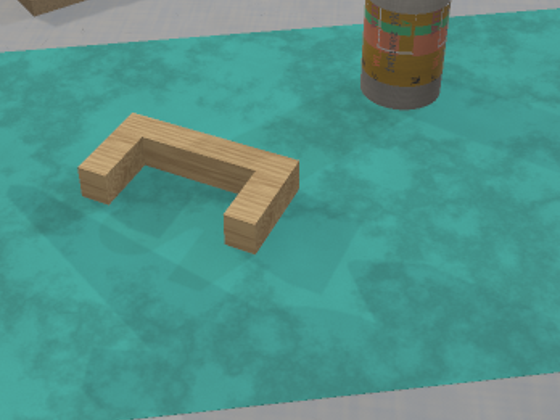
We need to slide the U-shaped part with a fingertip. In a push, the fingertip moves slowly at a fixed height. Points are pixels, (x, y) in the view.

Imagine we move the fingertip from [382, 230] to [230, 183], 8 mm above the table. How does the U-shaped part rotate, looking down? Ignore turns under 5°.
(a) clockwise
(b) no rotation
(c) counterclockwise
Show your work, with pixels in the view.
In the view, it goes mostly left.
The center of mass is at [195, 170].
The push's line passes through the center of mass.
Pushing left, through the center of mass, slides it with almost no turn.
Answer: b
